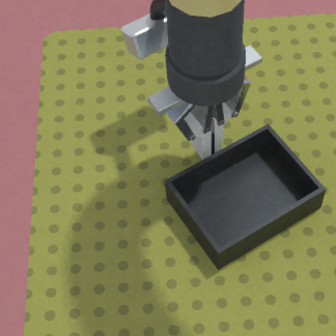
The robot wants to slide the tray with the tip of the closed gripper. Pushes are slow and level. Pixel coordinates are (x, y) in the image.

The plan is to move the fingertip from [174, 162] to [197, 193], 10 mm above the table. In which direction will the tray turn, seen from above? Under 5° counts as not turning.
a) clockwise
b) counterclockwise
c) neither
b
